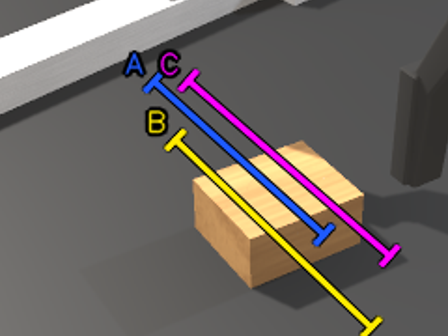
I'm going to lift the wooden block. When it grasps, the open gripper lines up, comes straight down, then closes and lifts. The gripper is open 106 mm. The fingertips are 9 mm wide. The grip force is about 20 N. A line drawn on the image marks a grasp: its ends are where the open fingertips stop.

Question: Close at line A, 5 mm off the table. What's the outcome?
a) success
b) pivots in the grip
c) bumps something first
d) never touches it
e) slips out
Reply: c
